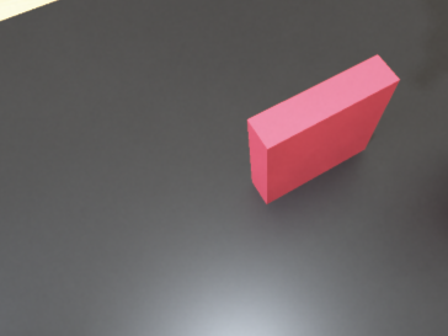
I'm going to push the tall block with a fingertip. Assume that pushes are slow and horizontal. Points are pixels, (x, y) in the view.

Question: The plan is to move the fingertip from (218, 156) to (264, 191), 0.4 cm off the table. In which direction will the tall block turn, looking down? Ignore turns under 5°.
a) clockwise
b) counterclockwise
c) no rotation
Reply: b
